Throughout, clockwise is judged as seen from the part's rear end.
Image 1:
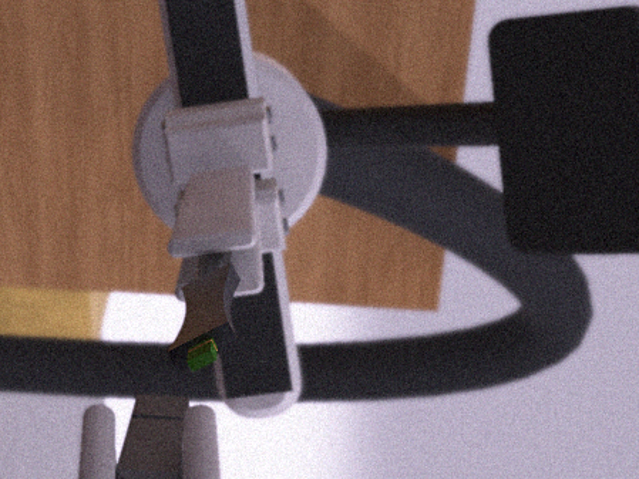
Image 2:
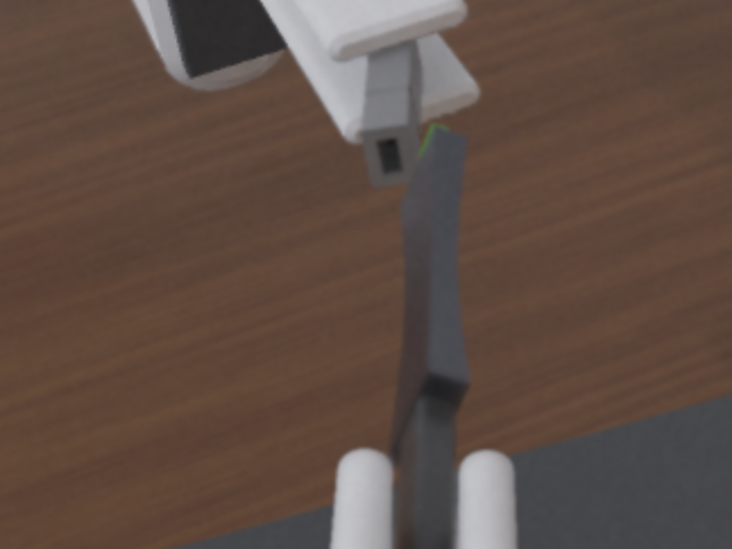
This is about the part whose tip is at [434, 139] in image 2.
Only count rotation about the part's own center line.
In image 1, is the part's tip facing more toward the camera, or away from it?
toward
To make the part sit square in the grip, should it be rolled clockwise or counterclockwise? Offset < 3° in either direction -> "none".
counterclockwise
